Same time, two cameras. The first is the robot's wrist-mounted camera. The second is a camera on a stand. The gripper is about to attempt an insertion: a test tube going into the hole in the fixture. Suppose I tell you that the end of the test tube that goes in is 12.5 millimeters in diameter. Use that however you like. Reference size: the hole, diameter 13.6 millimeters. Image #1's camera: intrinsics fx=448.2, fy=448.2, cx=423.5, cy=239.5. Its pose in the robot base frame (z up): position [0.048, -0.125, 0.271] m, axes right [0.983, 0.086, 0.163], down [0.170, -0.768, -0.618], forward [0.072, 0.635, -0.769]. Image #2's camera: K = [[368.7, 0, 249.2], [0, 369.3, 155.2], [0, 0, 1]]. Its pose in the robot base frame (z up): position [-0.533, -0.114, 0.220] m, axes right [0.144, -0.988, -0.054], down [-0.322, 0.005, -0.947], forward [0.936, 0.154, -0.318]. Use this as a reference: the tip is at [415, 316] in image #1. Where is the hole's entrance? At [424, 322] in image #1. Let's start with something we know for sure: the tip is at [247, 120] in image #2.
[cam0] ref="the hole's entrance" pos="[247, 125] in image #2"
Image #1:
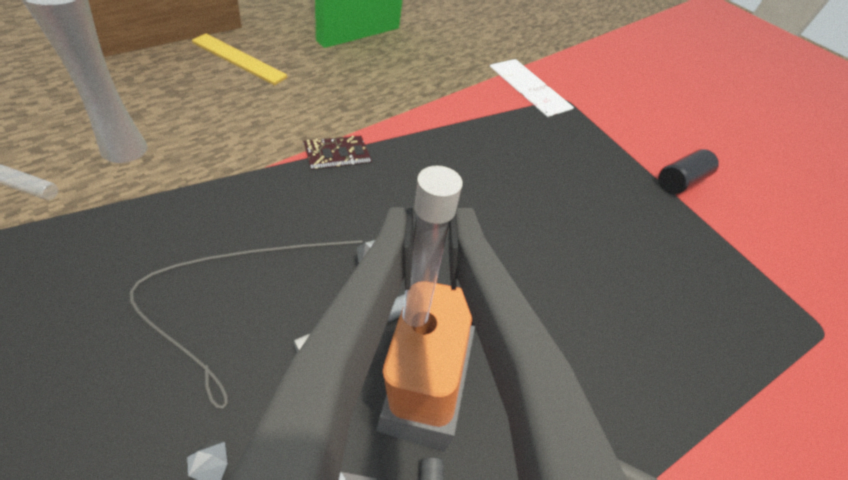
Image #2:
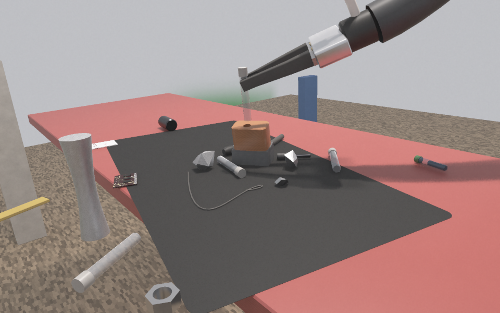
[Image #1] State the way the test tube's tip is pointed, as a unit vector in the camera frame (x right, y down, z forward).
[-0.11, 0.65, 0.75]
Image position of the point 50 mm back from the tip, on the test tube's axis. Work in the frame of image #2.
[244, 90]
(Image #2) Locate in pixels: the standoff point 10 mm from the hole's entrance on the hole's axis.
[246, 120]
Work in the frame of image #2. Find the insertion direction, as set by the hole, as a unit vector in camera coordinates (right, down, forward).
[0.10, 0.88, 0.47]
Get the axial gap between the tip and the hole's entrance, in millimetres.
11.3 mm
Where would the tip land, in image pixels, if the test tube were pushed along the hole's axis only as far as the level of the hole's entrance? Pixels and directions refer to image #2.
[248, 126]
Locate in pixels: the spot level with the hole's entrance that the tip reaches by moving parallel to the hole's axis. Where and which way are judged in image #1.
[415, 328]
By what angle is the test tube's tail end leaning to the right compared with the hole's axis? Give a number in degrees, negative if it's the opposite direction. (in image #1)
7
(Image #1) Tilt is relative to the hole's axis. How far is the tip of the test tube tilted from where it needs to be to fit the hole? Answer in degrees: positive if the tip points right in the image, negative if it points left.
-7°
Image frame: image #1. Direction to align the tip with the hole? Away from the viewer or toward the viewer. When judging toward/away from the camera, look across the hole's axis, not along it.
away
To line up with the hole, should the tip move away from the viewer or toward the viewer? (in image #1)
away
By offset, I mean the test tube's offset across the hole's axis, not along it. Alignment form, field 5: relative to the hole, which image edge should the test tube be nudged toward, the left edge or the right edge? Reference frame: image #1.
Right edge
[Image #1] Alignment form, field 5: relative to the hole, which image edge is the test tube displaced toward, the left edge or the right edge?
Left edge
